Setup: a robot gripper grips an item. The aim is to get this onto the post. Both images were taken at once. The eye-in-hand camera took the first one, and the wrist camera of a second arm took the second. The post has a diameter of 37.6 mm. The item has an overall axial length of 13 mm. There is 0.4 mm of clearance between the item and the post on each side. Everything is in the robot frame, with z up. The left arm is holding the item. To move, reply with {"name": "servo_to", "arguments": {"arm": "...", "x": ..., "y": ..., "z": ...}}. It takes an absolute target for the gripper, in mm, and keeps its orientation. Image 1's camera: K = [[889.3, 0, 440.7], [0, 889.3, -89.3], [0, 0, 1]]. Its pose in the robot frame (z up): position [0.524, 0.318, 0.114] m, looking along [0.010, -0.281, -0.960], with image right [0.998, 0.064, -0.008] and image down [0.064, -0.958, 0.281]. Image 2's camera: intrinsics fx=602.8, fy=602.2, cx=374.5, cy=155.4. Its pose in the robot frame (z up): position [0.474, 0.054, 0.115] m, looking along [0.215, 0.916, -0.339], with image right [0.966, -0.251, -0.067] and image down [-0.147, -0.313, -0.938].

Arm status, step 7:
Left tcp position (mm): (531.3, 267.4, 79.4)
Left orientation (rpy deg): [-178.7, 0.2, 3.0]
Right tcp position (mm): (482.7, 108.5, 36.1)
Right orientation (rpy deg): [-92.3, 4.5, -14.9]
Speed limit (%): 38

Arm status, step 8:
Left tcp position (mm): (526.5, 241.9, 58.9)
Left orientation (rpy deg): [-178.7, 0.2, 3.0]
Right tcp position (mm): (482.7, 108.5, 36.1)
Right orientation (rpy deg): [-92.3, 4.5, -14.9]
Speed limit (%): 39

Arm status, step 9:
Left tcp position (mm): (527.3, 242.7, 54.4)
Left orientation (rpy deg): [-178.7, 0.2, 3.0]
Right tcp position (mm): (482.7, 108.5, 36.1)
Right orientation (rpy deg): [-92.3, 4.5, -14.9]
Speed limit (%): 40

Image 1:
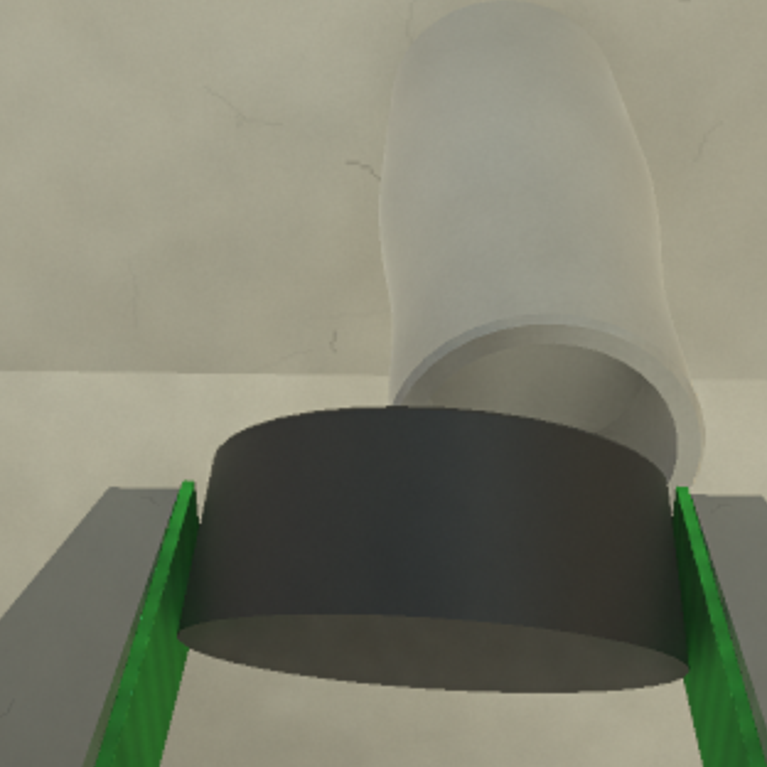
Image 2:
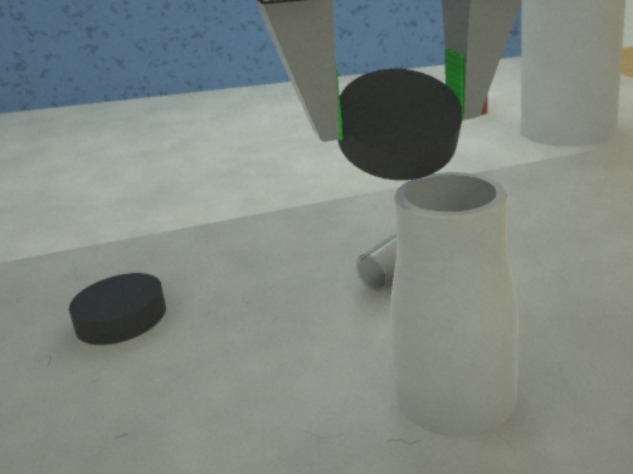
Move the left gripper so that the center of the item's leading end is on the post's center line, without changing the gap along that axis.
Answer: {"name": "servo_to", "arguments": {"arm": "left", "x": 540.4, "y": 227.7, "z": 54.4}}
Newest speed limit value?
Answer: 40%
